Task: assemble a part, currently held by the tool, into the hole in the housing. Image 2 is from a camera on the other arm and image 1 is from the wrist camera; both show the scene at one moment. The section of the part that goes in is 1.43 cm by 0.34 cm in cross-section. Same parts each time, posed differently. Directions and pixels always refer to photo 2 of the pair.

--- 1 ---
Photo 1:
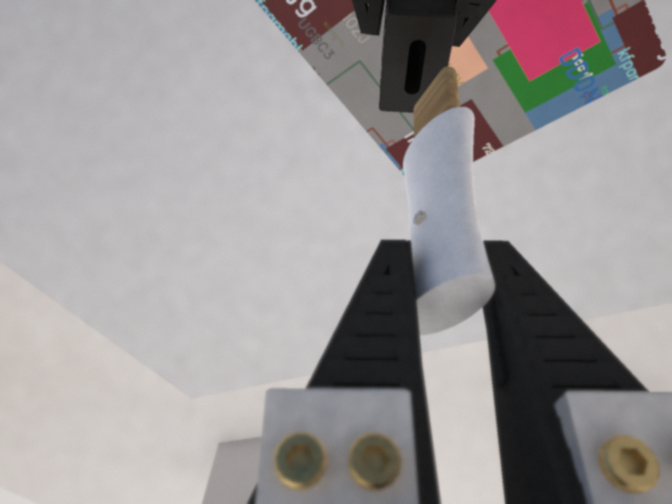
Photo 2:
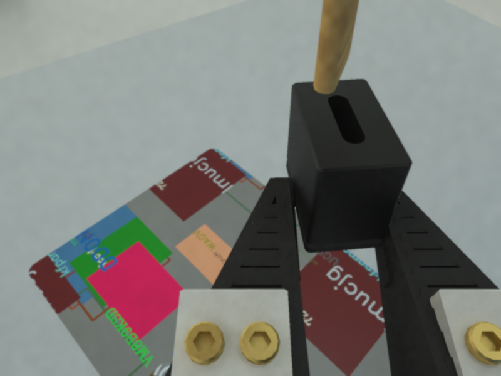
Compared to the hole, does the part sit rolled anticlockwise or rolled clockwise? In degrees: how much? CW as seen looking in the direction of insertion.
26° clockwise
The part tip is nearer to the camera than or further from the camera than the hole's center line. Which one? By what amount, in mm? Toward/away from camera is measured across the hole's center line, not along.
2.4 mm nearer
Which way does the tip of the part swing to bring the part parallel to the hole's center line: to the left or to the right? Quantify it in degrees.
0°
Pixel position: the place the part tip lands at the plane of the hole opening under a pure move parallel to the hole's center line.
(324, 122)

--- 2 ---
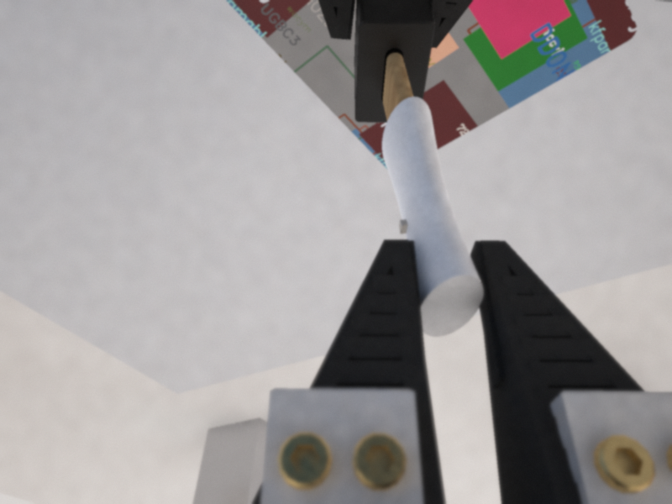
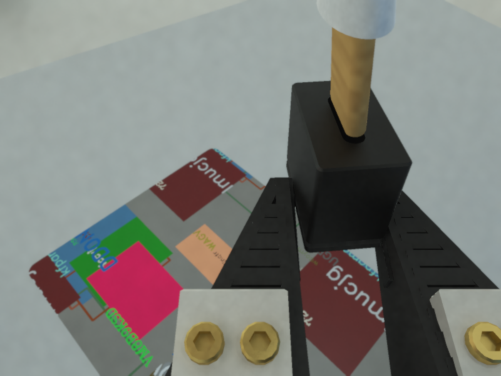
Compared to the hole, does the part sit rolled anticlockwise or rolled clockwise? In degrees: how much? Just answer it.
0°
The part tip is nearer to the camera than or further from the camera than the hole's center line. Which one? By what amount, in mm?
0.2 mm nearer
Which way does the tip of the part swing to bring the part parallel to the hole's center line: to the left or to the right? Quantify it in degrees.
6° left
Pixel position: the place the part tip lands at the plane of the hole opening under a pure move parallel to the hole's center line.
(346, 118)

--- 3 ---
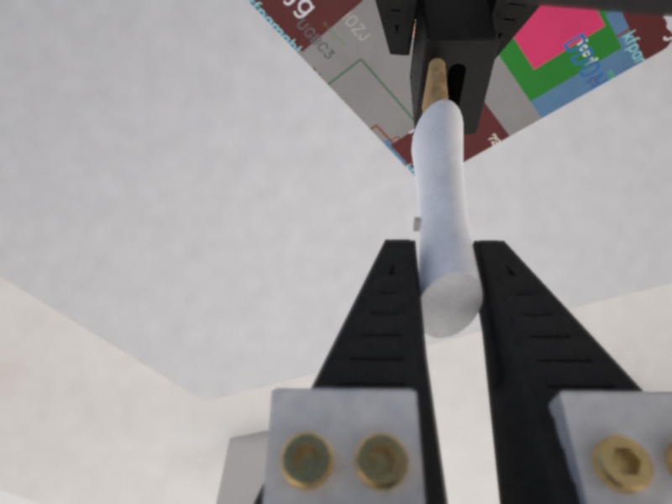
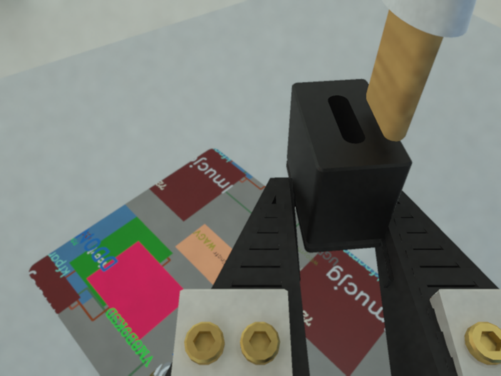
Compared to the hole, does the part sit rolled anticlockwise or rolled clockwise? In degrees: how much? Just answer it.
2° clockwise
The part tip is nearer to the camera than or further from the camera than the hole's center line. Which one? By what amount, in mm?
1.2 mm nearer
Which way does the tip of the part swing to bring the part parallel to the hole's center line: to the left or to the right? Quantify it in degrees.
2° right
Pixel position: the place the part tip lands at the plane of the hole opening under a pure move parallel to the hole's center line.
(380, 128)
